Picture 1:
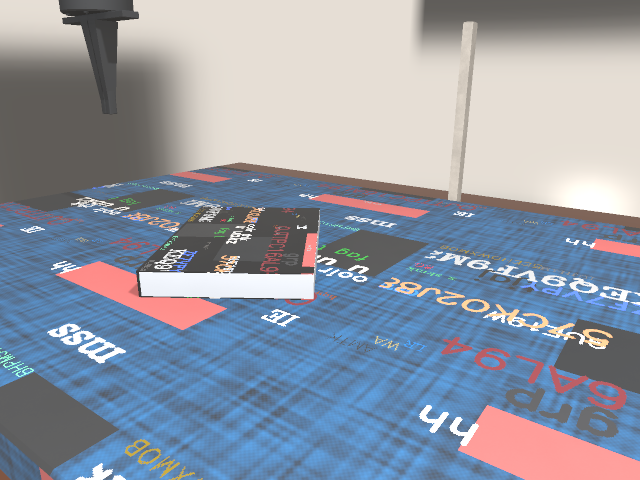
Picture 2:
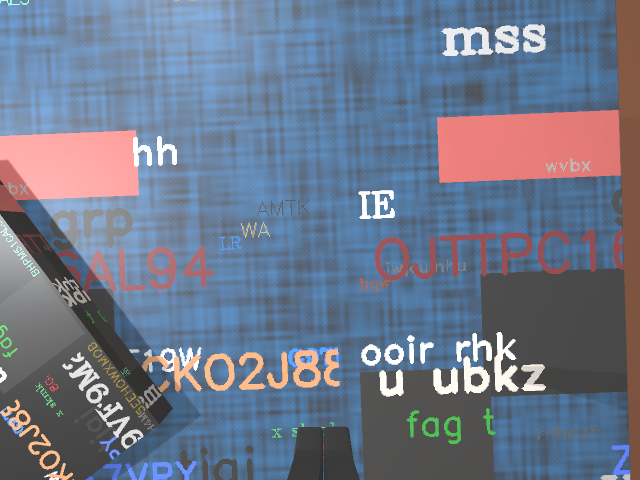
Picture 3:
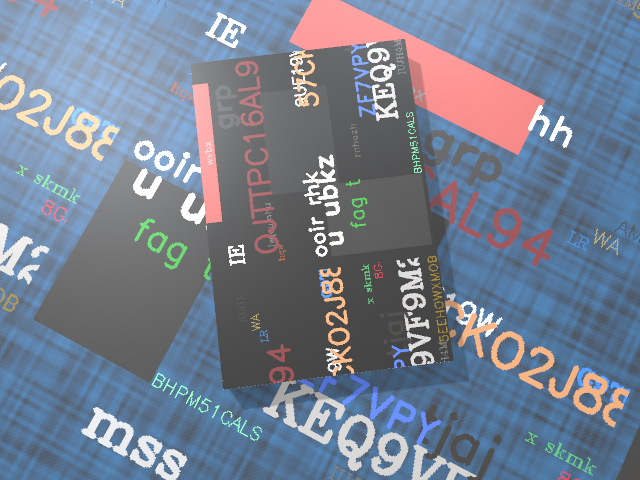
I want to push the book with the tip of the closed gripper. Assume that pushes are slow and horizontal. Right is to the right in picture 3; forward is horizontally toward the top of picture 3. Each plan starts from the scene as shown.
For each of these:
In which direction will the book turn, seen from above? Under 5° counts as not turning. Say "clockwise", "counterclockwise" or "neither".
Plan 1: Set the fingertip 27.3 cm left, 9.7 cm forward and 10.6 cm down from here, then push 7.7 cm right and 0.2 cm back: neither
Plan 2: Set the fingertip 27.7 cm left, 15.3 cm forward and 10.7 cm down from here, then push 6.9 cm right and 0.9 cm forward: clockwise
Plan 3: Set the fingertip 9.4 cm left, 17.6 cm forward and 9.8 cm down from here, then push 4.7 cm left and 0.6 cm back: counterclockwise
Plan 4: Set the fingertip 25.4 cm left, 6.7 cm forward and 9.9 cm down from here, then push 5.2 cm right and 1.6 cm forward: neither
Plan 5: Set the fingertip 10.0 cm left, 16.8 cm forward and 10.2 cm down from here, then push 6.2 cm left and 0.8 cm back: counterclockwise
